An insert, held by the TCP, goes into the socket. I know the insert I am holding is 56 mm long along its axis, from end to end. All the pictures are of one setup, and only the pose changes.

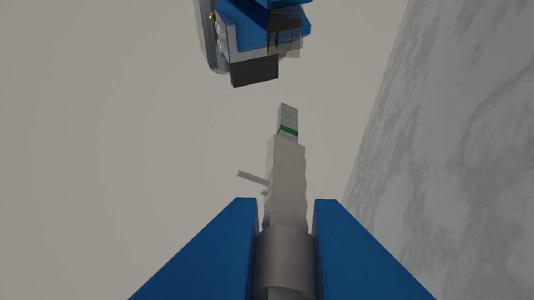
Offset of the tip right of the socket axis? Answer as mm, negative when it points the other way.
3
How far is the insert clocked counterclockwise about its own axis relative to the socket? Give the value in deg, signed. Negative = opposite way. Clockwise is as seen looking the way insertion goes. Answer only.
-29
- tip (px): (286, 109)
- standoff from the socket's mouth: 29 mm

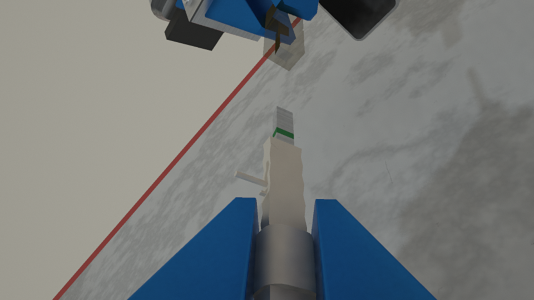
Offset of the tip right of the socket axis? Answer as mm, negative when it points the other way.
0
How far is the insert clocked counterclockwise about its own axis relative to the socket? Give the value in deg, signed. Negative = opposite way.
6
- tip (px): (281, 112)
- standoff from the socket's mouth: 29 mm

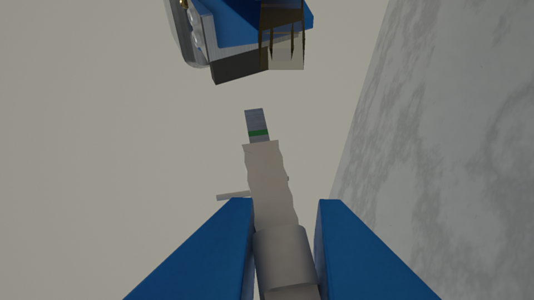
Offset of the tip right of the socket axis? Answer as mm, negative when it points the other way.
-6
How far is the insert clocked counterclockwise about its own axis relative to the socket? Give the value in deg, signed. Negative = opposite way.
0
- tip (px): (253, 113)
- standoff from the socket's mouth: 2 mm

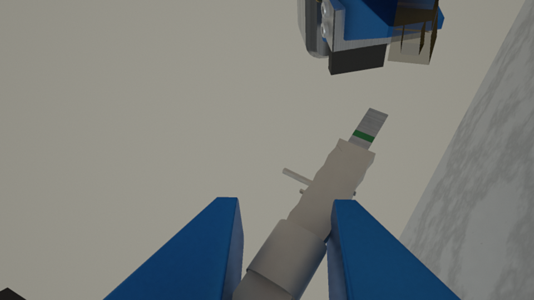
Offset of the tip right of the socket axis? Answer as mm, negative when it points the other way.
-5
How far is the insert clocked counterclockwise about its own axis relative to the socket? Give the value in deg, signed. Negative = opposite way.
-3
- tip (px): (378, 115)
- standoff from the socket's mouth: 17 mm
